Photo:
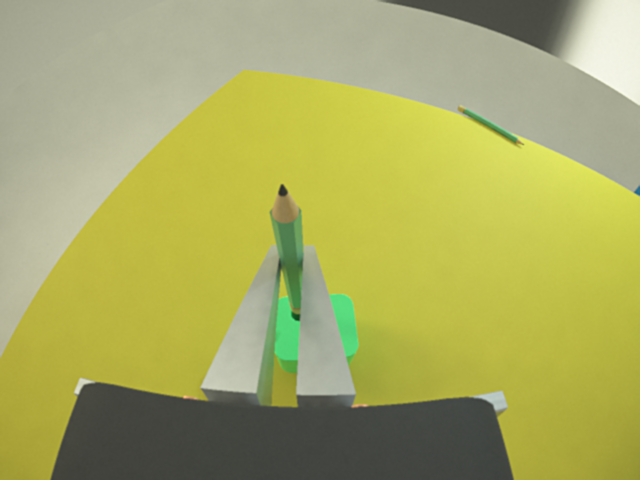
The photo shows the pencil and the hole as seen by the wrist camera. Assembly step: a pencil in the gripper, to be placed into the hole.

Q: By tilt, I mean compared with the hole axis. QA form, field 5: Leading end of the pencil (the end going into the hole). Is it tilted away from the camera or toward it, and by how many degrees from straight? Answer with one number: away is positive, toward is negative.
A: 6.7°

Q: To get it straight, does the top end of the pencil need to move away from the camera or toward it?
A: Away

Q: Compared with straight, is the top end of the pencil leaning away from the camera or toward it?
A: Toward
